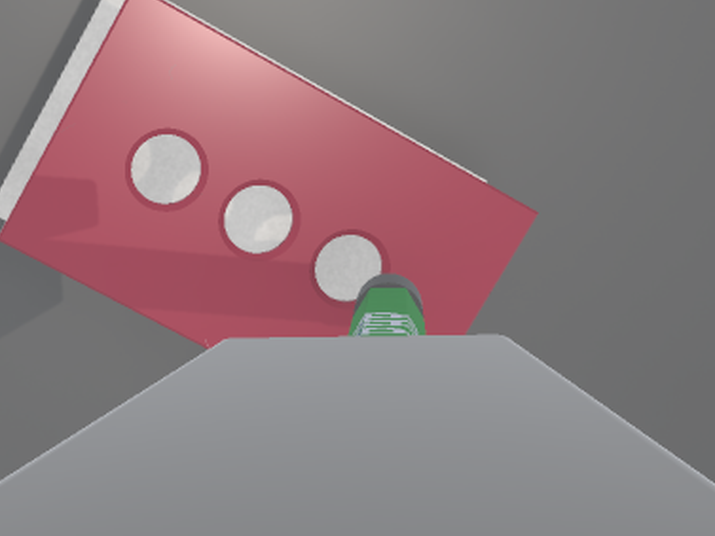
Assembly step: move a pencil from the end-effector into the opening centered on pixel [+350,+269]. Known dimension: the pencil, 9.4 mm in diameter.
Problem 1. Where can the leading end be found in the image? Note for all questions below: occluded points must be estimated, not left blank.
(388, 304)
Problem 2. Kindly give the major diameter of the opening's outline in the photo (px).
69 px
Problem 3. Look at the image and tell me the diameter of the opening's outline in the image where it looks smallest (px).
65 px
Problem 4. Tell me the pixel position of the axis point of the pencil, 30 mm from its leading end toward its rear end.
(387, 334)
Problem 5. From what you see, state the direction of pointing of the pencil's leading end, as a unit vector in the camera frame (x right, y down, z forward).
[0.19, -0.10, 0.98]
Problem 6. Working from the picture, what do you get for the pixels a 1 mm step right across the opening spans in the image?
6.6
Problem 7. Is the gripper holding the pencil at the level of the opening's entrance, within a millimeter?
no
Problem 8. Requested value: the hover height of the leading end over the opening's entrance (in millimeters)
6 mm
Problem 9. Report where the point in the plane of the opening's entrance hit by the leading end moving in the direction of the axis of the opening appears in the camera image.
(378, 295)
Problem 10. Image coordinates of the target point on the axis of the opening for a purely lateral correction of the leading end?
(359, 278)
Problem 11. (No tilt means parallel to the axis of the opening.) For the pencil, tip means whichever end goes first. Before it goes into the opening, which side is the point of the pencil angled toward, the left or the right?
It's angled toward the right.
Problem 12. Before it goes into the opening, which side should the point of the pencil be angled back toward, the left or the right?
It should be angled back toward the left.
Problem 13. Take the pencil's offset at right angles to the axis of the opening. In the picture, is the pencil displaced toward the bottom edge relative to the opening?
Yes
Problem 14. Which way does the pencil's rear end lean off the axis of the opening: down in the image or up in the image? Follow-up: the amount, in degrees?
up, 5.8°
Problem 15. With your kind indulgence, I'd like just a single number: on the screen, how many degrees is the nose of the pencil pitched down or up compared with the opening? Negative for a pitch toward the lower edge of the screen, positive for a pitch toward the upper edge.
-5.8°
